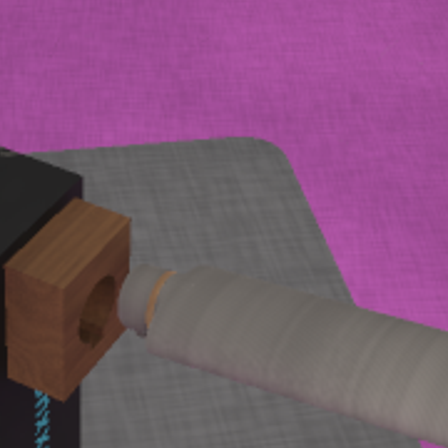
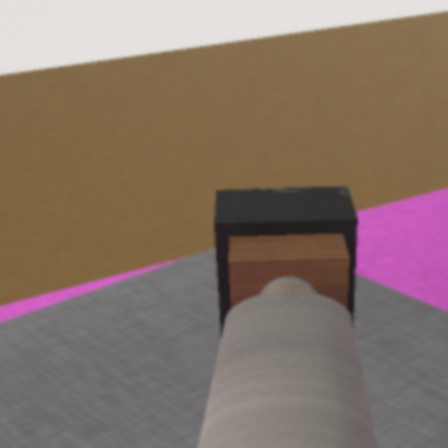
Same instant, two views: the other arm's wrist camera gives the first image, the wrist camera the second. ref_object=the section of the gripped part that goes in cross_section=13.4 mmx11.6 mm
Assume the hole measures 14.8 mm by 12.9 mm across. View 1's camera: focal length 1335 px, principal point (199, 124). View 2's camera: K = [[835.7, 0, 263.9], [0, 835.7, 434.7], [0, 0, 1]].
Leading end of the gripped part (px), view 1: (135, 295)
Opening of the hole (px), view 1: (97, 309)
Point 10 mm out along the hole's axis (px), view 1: (146, 329)
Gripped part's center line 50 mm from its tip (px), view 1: (406, 375)
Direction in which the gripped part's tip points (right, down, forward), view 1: [-0.86, -0.19, 0.47]
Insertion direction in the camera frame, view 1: [-0.89, -0.30, 0.36]
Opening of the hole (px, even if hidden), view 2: (289, 322)
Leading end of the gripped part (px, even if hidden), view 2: (288, 306)
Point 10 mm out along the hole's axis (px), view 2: (291, 347)
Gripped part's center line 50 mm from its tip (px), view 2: (287, 424)
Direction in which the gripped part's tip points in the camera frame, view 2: [0.03, -0.44, 0.90]
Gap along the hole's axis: 7.7 mm
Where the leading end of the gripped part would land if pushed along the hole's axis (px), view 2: (286, 288)
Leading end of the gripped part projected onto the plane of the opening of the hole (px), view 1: (96, 280)
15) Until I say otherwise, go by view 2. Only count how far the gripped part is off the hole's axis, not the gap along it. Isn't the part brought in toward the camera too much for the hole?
Yes
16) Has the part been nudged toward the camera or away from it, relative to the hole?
Toward it
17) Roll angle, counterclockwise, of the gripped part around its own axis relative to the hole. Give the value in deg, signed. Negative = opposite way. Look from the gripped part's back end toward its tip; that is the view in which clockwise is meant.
0
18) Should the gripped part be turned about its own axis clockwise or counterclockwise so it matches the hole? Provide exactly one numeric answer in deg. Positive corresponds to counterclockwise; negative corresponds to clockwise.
0
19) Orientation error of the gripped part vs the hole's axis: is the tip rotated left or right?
Right
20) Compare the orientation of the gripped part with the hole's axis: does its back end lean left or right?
Left
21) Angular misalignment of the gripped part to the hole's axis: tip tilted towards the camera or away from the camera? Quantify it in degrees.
Away, 9°
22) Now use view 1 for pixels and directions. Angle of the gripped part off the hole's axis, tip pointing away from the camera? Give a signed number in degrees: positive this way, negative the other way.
8
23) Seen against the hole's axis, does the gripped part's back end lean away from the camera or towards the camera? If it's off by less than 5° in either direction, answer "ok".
Towards
